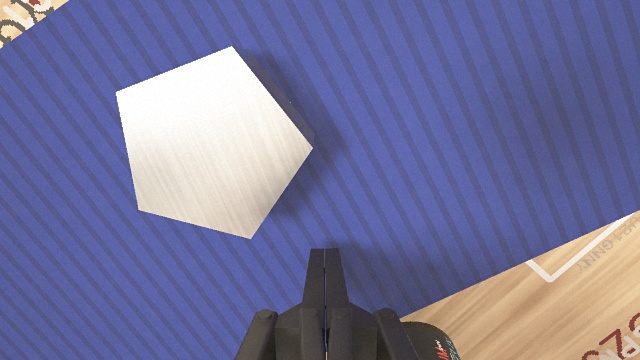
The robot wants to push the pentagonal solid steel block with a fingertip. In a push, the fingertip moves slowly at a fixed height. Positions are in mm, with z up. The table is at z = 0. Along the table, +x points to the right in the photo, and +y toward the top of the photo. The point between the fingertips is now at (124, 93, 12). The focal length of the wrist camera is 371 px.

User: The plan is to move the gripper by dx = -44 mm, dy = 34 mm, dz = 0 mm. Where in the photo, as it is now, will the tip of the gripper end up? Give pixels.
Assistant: (227, 200)

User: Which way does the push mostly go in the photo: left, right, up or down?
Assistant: left

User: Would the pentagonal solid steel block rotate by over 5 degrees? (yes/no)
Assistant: yes
